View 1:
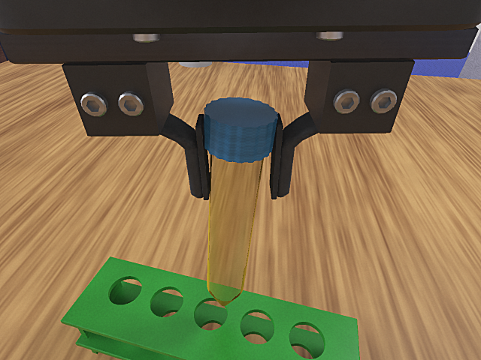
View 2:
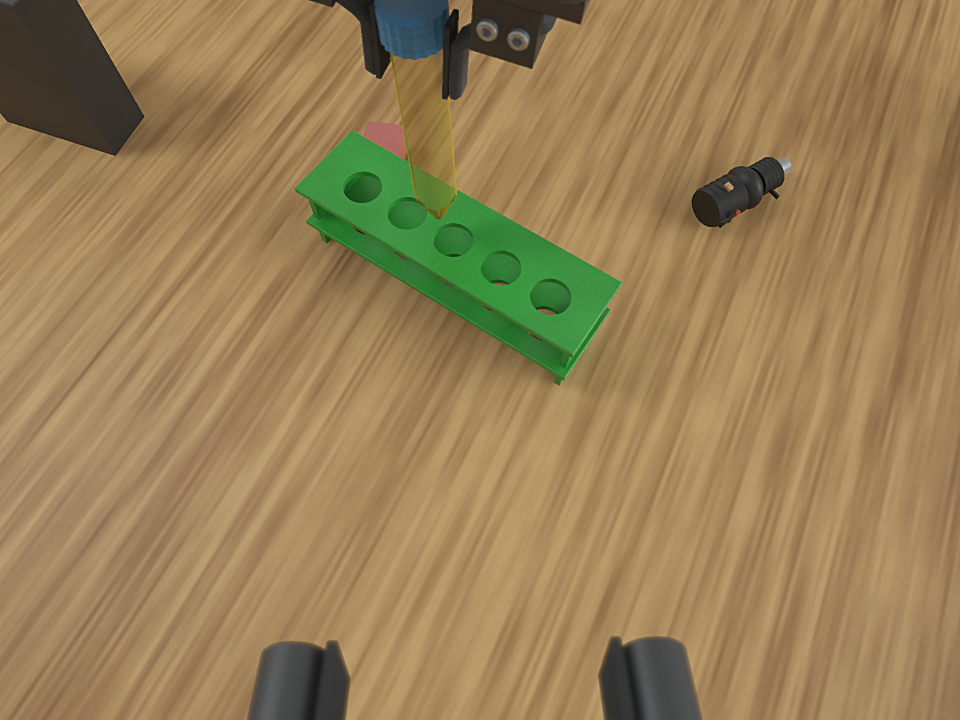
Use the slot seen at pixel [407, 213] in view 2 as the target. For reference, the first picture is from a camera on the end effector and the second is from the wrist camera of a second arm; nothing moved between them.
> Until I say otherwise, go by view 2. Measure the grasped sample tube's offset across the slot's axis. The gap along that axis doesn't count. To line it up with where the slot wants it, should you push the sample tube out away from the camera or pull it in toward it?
Push out
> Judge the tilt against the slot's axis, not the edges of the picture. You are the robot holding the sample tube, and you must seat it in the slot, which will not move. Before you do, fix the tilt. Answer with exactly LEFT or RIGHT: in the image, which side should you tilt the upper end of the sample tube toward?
RIGHT
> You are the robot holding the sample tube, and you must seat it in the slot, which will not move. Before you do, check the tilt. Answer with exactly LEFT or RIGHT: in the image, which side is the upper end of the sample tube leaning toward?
LEFT
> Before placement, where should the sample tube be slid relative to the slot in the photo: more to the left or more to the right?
It should be slid more to the left.
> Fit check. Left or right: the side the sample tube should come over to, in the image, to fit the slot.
Left
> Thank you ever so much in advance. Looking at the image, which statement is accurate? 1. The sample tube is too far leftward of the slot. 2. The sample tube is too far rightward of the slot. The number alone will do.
2
